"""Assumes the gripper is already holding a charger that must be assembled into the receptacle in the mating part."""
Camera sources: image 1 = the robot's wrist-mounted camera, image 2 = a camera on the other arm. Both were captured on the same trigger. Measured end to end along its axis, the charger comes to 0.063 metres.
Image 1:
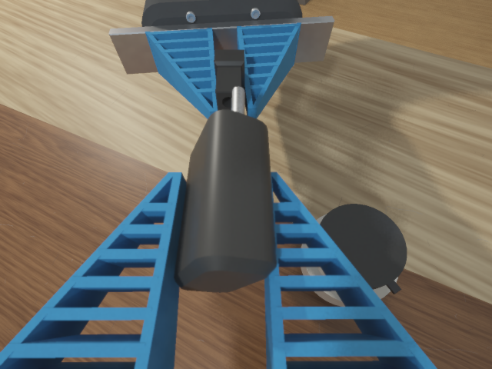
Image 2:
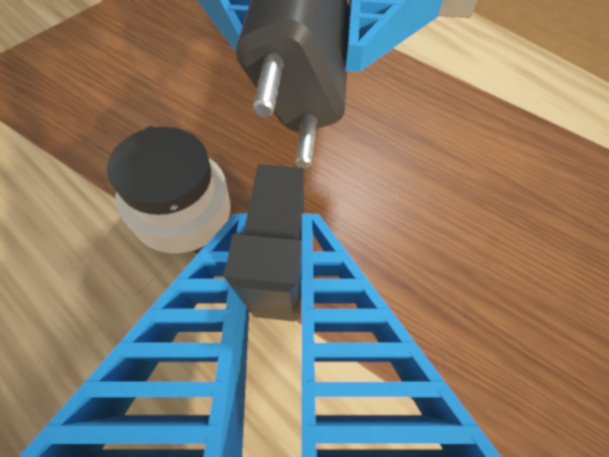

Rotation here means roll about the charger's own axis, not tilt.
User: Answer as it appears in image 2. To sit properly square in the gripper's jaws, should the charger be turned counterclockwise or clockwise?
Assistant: Clockwise
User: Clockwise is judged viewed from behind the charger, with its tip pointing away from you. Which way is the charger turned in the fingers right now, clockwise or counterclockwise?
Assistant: Clockwise
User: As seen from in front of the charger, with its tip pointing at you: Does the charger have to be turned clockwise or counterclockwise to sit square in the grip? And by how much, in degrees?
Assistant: Clockwise, 26°
